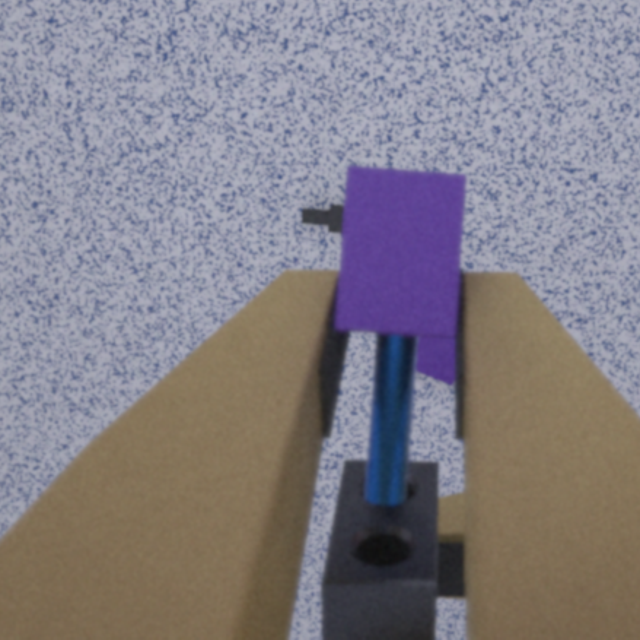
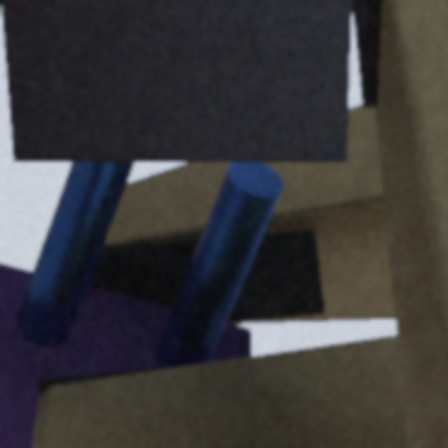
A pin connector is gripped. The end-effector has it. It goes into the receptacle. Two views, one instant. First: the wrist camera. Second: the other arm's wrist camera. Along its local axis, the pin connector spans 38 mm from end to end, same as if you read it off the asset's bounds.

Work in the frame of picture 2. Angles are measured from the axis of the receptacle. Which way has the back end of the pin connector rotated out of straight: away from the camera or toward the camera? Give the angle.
Toward the camera, 2°
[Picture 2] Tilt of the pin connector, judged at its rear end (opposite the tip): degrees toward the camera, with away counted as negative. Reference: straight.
2°
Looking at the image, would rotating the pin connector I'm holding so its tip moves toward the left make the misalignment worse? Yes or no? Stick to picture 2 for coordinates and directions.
No
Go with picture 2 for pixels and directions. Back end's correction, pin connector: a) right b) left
a
